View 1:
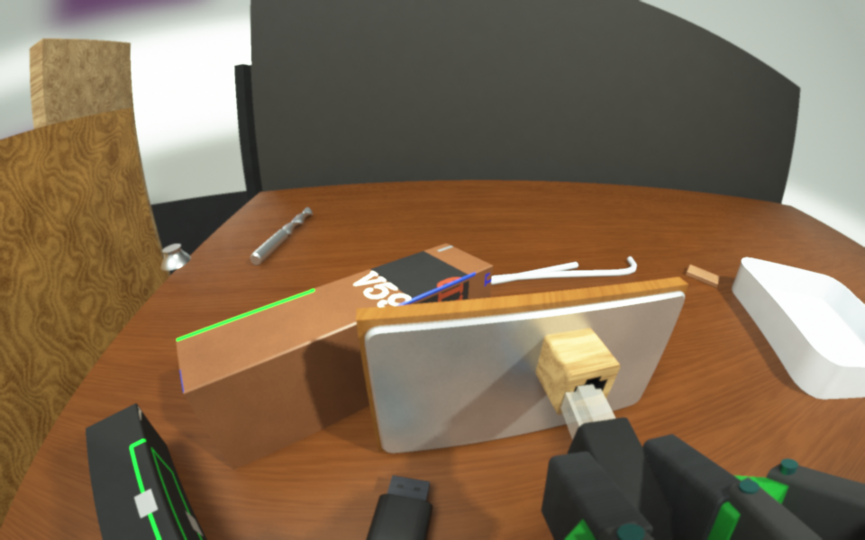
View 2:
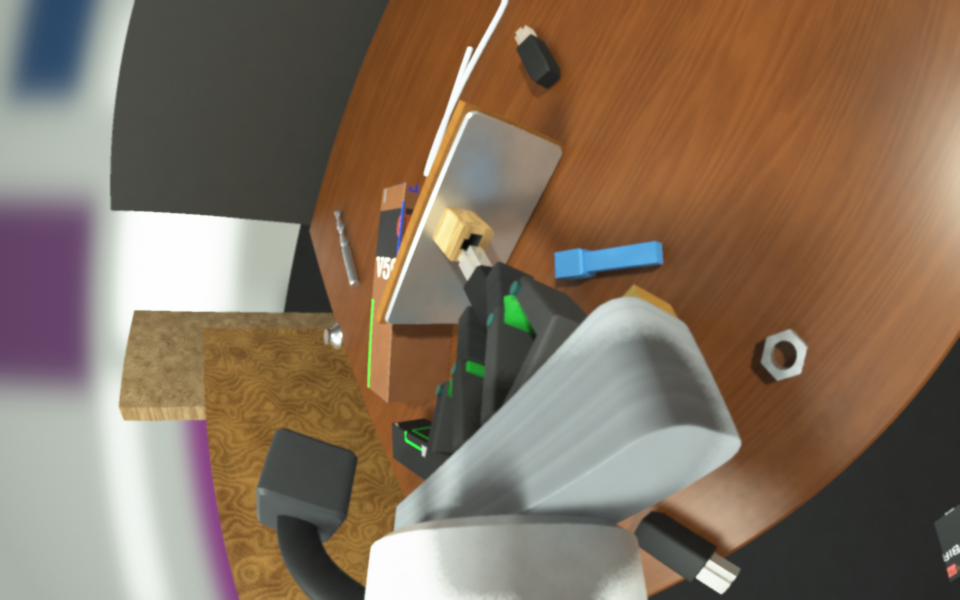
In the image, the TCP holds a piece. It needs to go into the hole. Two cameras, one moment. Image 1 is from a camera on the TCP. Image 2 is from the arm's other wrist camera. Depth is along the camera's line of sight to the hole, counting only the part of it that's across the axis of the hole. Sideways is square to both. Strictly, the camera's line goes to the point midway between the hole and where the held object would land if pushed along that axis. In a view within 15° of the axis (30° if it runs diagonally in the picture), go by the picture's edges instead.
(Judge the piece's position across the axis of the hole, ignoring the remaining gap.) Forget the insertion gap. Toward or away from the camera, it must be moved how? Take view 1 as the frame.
Away from the camera
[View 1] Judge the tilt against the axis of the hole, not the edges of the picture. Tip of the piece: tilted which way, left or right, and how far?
5° to the right
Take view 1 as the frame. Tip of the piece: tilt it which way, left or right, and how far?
5° to the left
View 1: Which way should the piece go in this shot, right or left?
It should go right.
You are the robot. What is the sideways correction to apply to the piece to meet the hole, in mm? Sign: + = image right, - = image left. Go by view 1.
+3 mm
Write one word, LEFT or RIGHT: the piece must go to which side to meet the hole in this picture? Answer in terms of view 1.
RIGHT
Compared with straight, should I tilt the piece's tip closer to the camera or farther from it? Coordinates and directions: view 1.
Closer to the camera.
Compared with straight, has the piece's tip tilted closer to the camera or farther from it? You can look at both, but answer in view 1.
Farther from the camera.
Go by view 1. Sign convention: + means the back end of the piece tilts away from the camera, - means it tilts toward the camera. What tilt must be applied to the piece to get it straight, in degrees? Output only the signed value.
+8
